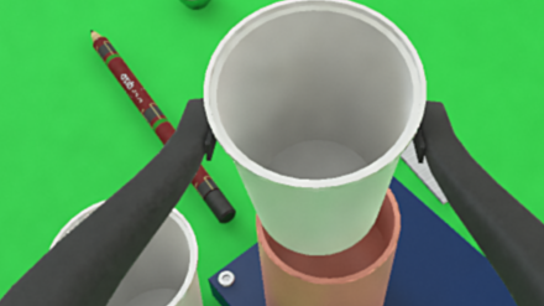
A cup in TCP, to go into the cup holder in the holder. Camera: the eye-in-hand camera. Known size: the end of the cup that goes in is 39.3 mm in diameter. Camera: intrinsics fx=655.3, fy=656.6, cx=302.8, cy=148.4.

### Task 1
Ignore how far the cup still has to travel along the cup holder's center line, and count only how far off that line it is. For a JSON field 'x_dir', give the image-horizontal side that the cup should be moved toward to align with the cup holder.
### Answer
right

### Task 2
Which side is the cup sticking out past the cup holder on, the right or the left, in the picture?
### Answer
left

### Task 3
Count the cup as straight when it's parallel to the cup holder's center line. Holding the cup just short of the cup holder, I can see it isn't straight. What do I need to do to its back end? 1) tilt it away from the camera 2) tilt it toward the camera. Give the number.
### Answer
1

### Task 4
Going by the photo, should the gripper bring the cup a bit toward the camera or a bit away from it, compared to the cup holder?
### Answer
A bit toward the camera, 3 mm.

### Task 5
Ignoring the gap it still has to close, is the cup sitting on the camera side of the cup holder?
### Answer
No

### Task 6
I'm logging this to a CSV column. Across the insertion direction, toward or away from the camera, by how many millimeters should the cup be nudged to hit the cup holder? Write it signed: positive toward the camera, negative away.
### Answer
3
